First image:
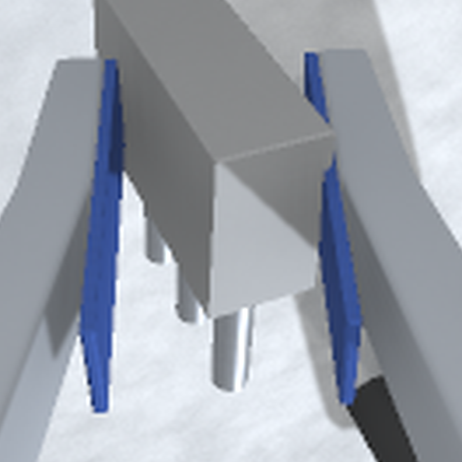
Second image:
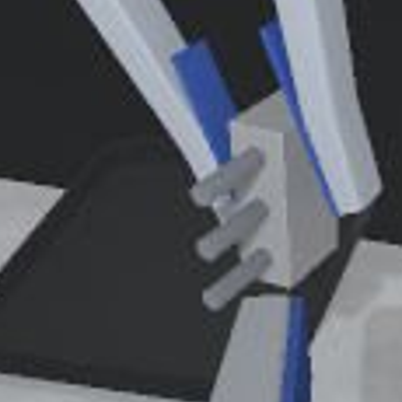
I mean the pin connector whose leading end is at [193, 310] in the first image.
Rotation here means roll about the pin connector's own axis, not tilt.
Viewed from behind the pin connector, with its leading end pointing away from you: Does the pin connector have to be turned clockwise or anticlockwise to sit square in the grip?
clockwise
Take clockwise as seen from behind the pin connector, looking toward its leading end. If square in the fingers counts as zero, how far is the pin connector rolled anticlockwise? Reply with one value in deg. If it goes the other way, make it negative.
22.3
